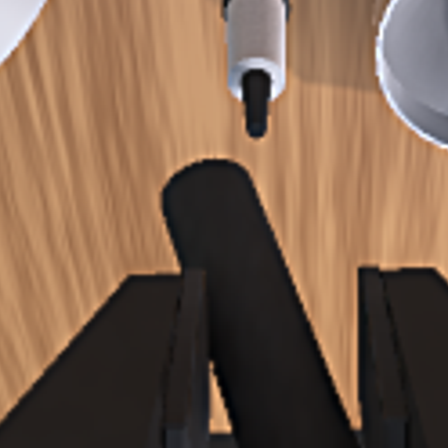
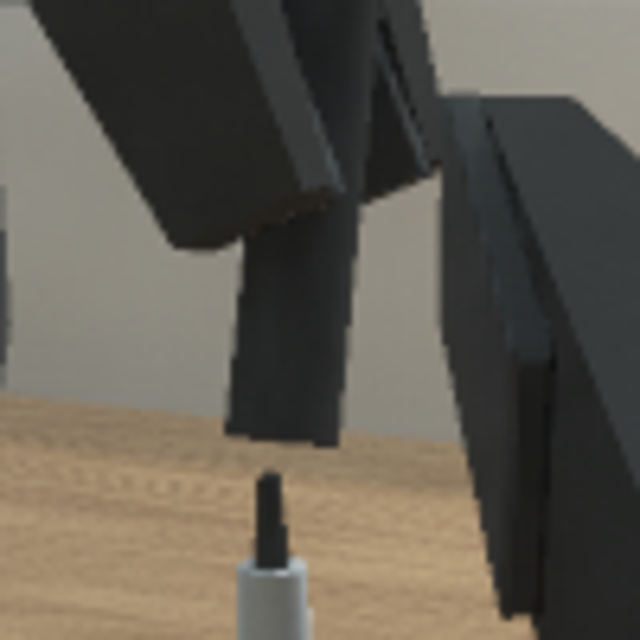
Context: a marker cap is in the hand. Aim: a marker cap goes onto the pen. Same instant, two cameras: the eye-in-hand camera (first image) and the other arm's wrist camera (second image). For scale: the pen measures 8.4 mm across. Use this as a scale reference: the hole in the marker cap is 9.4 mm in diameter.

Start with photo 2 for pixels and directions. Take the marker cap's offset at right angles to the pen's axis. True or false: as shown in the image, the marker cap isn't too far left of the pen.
True

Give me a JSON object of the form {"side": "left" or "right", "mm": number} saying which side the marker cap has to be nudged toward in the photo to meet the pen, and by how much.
{"side": "left", "mm": 1.4}

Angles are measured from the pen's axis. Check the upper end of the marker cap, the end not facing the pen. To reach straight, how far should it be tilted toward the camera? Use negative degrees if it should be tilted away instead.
13°

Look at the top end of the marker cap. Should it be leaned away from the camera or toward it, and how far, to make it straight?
Toward the camera, 13 degrees

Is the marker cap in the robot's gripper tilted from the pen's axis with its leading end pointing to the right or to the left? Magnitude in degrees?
left, 7°

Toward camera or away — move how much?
8.4 mm away from the camera.

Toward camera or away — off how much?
8.4 mm toward the camera.
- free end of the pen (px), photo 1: [256, 131]
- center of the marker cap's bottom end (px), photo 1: [206, 194]
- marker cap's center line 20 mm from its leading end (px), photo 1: [247, 305]
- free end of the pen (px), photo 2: [269, 474]
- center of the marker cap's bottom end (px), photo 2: [281, 442]
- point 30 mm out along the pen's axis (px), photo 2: [261, 201]
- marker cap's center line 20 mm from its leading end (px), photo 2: [299, 253]
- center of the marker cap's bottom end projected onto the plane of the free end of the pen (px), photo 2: [282, 494]
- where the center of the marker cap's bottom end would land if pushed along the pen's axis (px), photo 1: [207, 165]

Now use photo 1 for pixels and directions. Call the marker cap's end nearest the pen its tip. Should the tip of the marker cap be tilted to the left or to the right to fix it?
The tip should be tilted to the right.
